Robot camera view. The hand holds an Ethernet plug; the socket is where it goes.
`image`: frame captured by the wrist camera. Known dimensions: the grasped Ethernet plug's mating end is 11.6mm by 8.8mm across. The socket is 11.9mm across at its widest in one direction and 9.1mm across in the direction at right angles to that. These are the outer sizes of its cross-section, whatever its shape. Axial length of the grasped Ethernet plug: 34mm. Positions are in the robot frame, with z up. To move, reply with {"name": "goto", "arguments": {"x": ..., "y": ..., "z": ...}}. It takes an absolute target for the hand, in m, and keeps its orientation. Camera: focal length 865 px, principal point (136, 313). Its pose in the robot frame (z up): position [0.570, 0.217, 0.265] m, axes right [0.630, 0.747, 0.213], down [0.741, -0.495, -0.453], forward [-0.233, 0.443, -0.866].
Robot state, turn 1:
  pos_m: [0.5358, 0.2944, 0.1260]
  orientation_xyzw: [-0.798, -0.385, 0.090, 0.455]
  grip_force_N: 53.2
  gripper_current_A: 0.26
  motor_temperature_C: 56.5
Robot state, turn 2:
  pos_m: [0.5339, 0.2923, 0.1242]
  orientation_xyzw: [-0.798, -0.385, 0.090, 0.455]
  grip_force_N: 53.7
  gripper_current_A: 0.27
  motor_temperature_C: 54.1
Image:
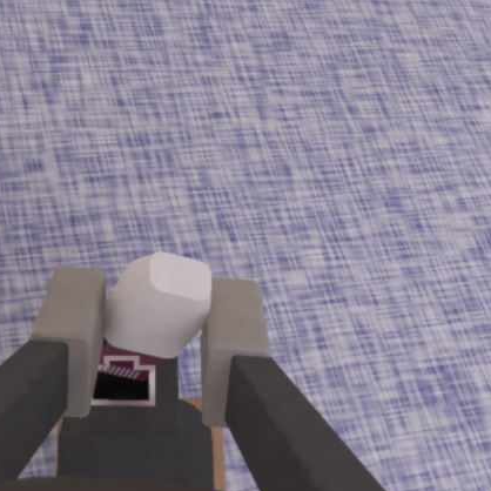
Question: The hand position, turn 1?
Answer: [0.5358, 0.2944, 0.1260]
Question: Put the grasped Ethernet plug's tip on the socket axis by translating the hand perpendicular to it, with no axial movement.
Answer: {"name": "goto", "arguments": {"x": 0.5345, "y": 0.2926, "z": 0.1243}}
